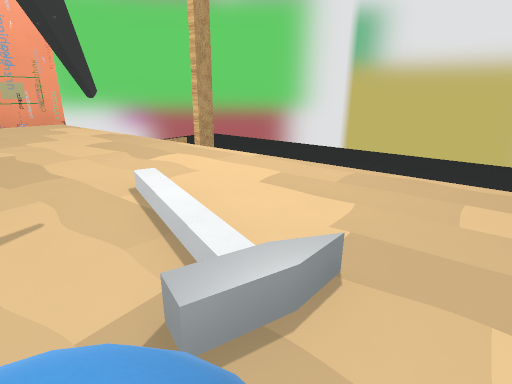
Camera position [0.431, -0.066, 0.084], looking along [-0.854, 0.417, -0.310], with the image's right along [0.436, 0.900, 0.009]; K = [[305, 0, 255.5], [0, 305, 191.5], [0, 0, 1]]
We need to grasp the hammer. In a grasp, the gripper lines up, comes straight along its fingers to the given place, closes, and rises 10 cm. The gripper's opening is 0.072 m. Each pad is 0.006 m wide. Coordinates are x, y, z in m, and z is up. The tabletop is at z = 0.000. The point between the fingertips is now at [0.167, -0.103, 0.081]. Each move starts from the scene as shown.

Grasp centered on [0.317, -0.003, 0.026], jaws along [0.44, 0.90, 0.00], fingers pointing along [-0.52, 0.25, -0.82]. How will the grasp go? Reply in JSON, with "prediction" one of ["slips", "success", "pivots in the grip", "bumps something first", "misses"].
{"prediction": "misses"}

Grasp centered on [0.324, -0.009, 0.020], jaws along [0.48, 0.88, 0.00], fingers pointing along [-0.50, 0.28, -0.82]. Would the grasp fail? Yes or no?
Yes
